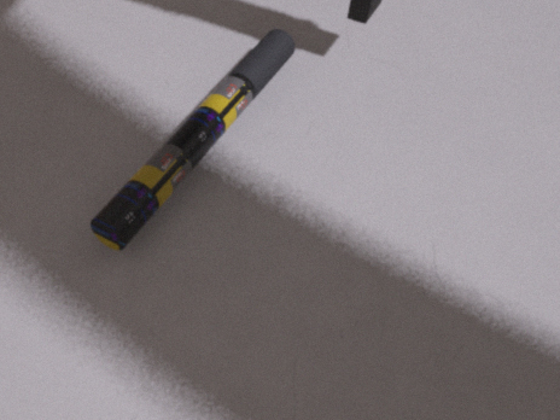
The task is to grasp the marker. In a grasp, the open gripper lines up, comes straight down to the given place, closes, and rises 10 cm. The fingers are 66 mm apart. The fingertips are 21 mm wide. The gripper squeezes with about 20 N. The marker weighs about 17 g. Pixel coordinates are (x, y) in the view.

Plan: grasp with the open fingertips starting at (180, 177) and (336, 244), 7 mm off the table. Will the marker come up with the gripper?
No.
